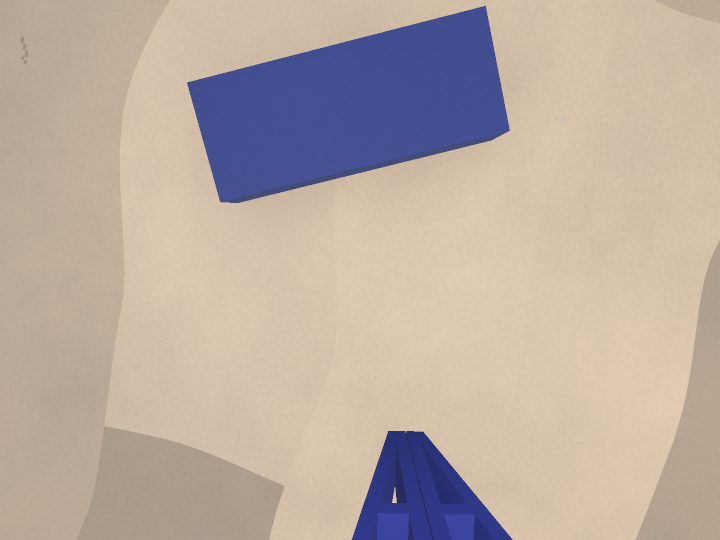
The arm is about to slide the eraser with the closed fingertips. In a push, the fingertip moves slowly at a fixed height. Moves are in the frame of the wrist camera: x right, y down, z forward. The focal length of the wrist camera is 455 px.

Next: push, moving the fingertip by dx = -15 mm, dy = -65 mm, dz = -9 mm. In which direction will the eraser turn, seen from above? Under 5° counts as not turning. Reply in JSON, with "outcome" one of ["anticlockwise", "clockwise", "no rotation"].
{"outcome": "clockwise"}

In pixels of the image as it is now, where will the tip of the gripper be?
(329, 125)

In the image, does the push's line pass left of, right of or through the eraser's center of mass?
Left of it

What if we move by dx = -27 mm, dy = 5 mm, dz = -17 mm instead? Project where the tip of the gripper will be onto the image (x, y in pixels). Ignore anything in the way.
(258, 516)
